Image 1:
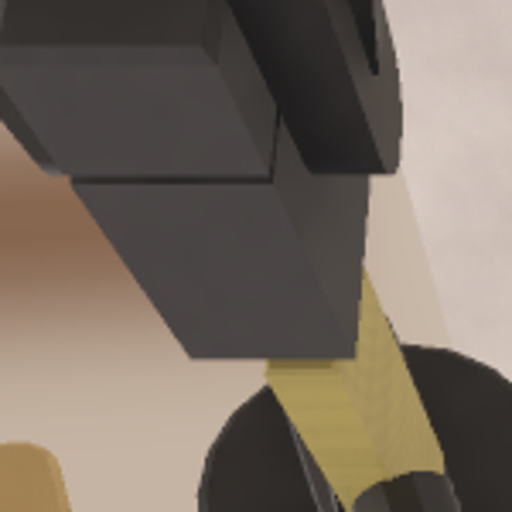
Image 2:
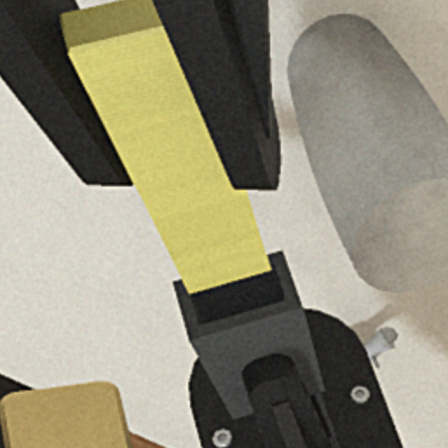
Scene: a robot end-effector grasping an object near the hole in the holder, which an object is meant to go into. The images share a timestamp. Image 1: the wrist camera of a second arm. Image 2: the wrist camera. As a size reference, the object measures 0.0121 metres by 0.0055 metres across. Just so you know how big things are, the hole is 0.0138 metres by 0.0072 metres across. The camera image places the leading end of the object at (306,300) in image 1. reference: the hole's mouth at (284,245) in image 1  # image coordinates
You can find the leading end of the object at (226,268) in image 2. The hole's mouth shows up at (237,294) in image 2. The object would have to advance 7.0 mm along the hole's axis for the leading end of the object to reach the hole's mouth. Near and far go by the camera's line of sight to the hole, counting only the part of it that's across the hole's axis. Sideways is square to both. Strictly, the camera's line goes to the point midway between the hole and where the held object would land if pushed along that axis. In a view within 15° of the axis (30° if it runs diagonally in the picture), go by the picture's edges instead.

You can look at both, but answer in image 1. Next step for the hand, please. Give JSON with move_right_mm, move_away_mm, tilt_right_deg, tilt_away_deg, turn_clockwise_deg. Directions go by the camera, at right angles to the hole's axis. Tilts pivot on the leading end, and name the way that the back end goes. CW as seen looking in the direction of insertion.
{"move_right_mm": 0.3, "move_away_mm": -0.2, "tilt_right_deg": 0, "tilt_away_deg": 0, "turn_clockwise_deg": 0}

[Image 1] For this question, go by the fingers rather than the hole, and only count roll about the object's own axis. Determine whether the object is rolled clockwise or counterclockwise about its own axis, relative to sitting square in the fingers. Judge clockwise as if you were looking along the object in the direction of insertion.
Counterclockwise
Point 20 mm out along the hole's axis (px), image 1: (353,385)
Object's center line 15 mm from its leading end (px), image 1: (355,397)
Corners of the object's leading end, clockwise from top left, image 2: (181,265), (261,242), (271,271), (190,295)
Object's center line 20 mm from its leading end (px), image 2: (185,166)
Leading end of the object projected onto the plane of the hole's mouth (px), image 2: (237,295)
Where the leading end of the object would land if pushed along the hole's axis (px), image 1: (279,245)
